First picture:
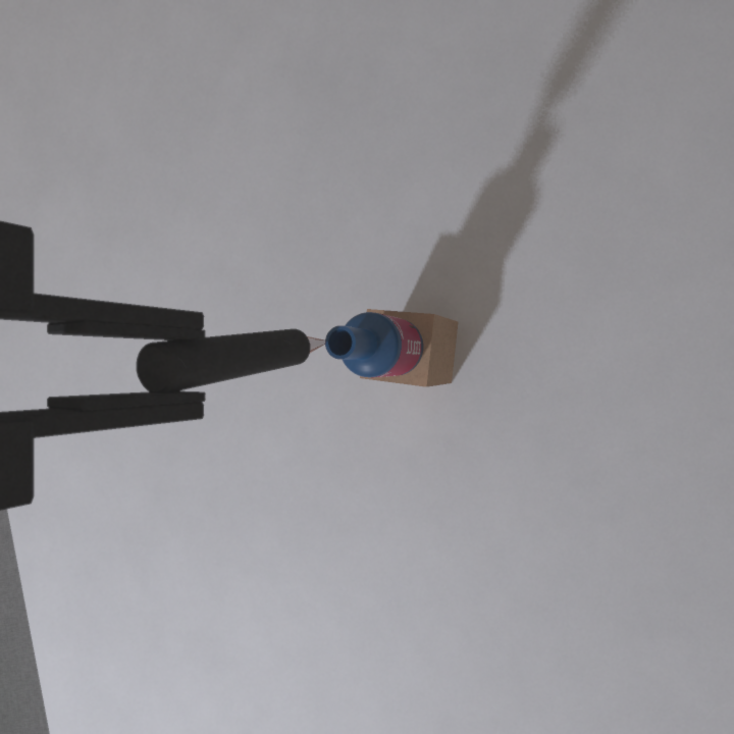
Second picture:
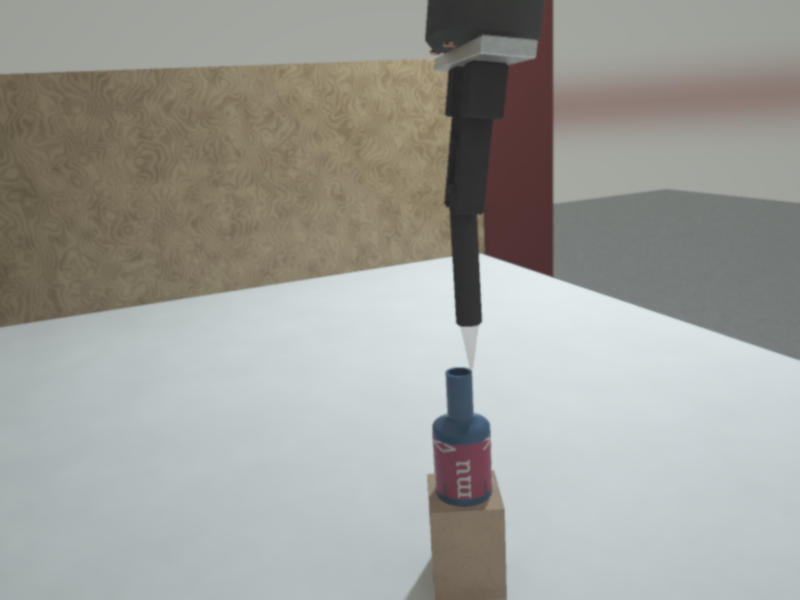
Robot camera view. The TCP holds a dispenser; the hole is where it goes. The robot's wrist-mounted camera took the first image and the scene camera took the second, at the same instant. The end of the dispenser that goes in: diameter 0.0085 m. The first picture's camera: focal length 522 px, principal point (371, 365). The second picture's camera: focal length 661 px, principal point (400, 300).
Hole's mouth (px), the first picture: (340, 342)
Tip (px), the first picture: (324, 342)
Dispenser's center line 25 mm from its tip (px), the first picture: (288, 347)
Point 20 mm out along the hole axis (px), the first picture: (313, 340)
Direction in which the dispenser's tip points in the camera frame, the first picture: [0.38, -0.11, 0.92]
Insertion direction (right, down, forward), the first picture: [0.38, 0.00, 0.92]
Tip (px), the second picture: (471, 368)
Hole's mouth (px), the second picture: (458, 371)
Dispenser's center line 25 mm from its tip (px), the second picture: (468, 314)
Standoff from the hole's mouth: 1.1 mm
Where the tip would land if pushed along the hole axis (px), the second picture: (471, 370)
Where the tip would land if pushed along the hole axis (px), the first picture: (325, 342)

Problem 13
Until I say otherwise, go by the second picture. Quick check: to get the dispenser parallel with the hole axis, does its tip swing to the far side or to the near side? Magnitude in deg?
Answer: 6.3° to the far side

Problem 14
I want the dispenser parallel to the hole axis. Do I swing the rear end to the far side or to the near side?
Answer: Near side

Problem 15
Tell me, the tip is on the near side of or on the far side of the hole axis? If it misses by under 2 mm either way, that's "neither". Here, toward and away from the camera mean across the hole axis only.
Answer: neither

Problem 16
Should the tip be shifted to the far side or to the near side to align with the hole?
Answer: Near side

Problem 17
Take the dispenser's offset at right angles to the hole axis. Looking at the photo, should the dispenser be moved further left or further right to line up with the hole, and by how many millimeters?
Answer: Further left, 5.8 mm

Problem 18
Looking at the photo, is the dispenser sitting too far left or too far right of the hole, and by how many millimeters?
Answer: Too far right, 5.8 mm
